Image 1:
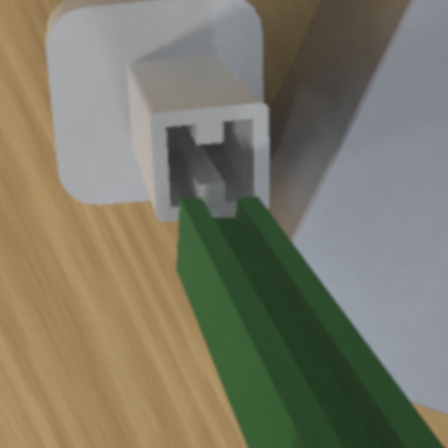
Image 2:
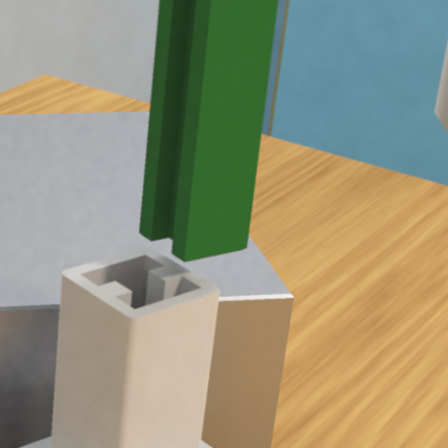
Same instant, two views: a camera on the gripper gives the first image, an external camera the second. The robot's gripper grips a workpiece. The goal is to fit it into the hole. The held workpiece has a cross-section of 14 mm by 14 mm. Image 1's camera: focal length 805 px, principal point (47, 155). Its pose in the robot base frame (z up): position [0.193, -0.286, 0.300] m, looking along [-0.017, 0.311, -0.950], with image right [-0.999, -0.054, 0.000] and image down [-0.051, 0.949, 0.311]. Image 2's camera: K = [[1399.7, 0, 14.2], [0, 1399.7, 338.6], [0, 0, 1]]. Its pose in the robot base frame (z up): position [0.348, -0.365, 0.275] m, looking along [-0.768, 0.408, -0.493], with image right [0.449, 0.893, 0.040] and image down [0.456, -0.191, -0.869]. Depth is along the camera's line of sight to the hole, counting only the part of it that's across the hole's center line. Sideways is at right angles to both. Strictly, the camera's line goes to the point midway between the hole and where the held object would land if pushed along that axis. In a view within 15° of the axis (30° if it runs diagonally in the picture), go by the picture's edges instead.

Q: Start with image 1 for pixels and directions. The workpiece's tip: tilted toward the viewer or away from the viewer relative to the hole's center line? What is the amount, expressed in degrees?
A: 2.1 degrees toward
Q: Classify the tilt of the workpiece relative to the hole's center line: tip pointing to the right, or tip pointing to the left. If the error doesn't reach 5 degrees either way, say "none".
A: none
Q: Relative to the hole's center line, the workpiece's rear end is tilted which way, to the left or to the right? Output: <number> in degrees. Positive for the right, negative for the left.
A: +1.2
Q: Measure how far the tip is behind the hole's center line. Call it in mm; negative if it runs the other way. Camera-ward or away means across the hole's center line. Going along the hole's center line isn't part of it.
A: +10
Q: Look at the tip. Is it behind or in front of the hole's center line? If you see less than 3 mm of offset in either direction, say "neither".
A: behind
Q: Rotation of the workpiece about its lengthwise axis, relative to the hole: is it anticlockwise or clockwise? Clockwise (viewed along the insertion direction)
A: clockwise
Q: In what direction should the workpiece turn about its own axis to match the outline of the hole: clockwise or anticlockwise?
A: anticlockwise
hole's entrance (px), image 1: (210, 163)
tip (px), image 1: (215, 232)
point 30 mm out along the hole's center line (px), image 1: (250, 230)
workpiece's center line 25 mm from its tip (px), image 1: (254, 302)
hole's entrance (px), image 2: (140, 280)
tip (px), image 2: (192, 243)
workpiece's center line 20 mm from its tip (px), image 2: (203, 137)
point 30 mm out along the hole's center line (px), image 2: (155, 122)
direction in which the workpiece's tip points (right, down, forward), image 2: [-0.04, 0.89, 0.46]
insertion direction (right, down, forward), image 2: [-0.04, 0.87, 0.49]
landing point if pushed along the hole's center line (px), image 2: (189, 267)
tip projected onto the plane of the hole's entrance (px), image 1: (210, 221)
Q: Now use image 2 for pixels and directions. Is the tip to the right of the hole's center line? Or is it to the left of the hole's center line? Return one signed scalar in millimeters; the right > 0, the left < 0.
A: +9
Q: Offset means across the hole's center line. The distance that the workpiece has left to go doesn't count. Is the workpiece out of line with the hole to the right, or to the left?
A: right
